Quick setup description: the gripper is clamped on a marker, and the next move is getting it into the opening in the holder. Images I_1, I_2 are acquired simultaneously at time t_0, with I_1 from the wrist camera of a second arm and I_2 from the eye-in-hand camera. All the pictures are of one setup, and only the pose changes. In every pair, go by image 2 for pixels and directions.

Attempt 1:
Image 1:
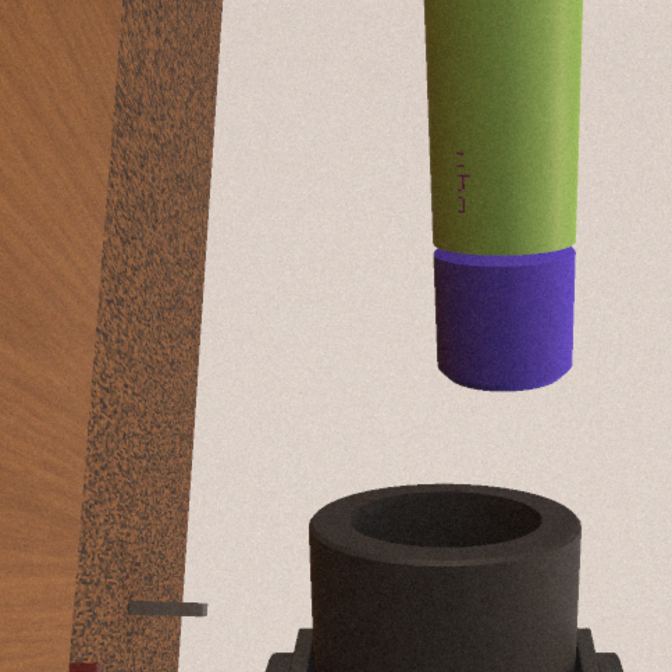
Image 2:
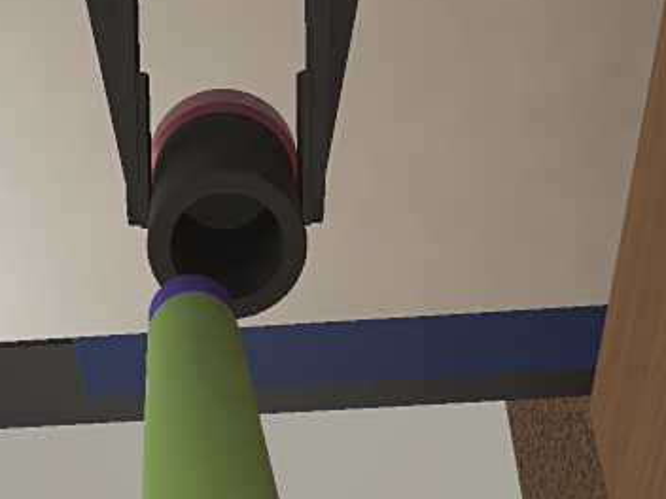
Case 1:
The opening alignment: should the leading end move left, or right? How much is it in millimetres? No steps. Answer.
Right, 6 mm
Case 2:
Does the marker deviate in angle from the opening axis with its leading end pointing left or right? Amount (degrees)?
Left, 2°
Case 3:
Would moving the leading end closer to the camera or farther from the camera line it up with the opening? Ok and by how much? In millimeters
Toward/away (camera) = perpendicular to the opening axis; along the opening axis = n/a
Closer, 6 mm
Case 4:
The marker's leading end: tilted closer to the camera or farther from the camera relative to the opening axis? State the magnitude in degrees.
Farther, 10°
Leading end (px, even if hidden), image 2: [191, 315]
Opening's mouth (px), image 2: [227, 247]
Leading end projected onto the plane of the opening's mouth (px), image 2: [192, 282]
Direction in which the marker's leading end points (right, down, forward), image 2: [-0.06, -0.28, 0.96]

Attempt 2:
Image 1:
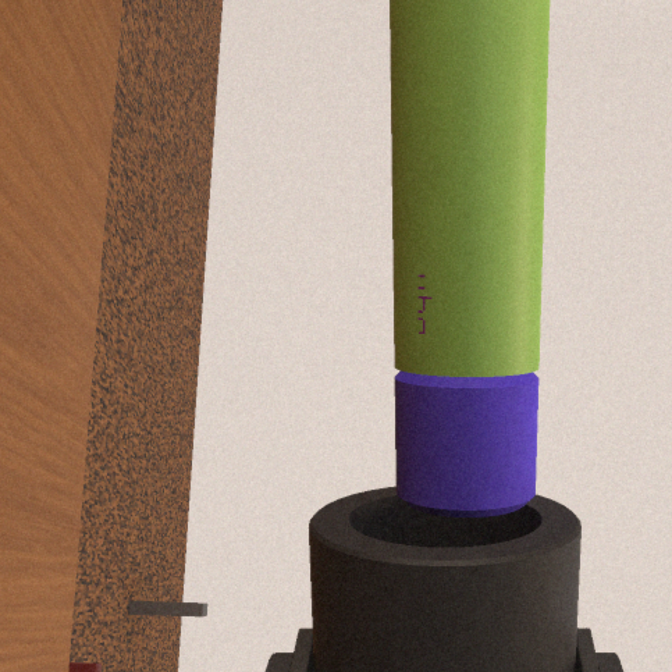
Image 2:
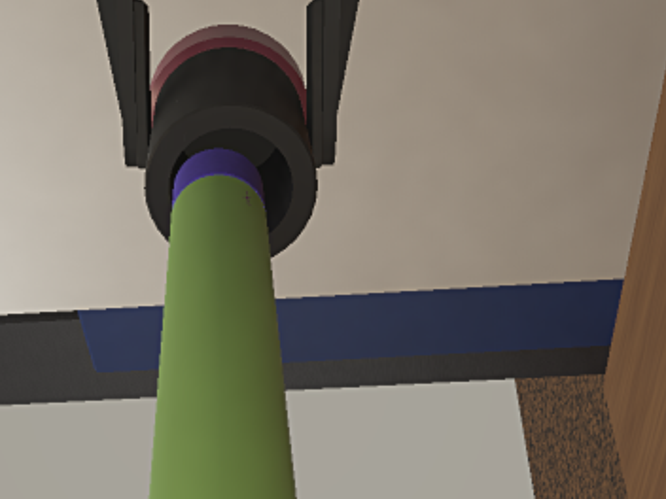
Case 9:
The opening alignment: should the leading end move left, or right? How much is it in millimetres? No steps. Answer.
Right, 2 mm
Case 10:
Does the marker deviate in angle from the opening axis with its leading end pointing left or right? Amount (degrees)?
0°
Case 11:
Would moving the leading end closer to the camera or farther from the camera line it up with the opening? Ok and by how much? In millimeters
0 mm
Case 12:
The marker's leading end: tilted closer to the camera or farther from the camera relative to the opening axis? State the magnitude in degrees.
0°
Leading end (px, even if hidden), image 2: [218, 189]
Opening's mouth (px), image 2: [231, 188]
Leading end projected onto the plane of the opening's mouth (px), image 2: [218, 185]
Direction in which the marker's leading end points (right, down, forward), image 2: [-0.02, -0.46, 0.89]
